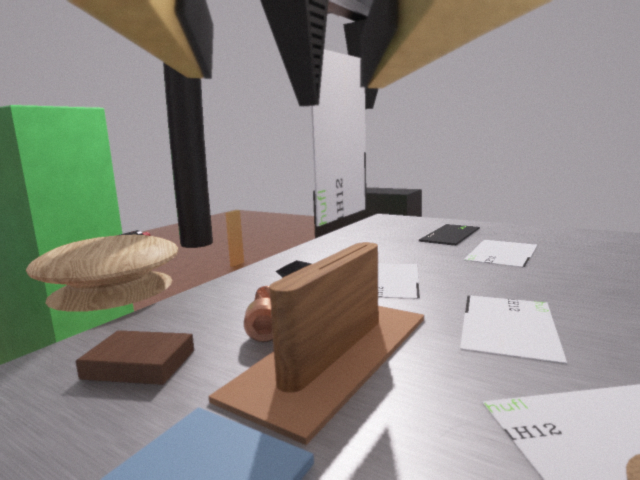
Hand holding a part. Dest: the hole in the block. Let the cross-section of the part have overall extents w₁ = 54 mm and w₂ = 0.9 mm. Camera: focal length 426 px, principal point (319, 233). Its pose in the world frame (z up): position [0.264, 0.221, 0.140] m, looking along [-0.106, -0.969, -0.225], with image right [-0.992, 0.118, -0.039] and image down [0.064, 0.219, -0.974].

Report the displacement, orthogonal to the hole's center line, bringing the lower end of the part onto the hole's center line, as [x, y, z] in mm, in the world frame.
[0.0, 0.0, 0.0]
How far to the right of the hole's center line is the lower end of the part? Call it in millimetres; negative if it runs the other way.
0.0
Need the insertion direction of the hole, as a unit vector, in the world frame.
[0.00, 0.00, -1.00]
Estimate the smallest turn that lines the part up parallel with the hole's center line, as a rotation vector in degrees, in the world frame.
[0, 0, 0]
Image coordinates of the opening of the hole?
(345, 256)
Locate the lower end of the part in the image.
(343, 216)
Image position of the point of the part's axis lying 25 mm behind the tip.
(342, 172)
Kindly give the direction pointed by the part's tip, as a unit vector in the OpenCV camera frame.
[0.04, 0.97, 0.23]
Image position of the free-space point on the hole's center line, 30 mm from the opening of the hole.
(343, 204)
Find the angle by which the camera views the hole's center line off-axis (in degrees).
74
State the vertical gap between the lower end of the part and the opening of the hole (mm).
23.1
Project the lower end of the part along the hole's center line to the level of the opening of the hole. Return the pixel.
(344, 256)
